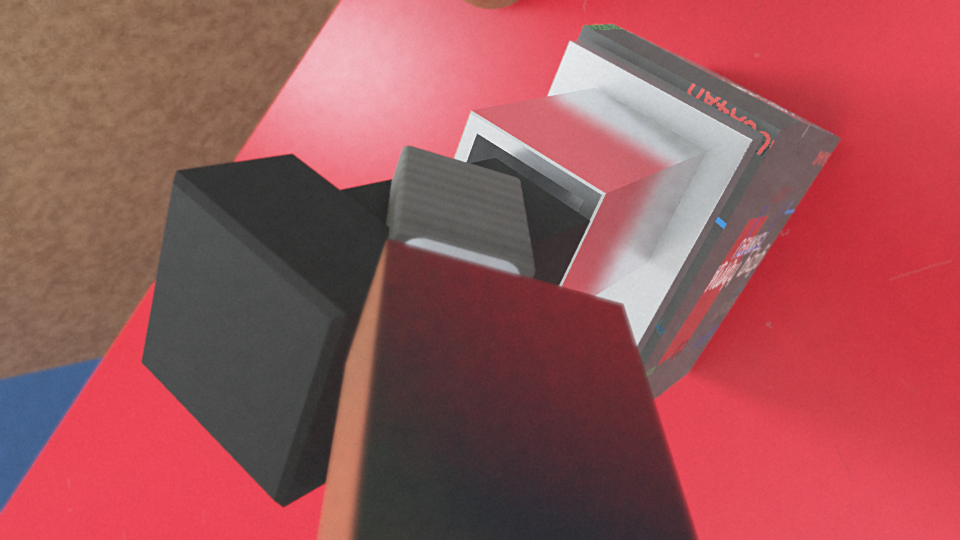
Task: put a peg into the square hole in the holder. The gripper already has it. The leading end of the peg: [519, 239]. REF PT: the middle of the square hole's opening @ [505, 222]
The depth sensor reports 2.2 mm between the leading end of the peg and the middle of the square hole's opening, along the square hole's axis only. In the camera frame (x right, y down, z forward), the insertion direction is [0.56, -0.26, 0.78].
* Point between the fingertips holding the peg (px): [427, 260]
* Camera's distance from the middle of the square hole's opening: 15.0 cm
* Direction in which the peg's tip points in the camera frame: [0.59, -0.22, 0.78]
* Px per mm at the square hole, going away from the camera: 4.4
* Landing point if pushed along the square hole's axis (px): [525, 236]
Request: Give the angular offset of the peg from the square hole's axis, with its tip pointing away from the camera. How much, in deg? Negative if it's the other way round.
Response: -1
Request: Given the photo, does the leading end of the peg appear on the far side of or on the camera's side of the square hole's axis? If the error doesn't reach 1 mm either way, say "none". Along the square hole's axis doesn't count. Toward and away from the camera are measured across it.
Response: Camera's side
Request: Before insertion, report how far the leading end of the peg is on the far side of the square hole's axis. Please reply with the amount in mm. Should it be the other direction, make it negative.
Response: -3.0
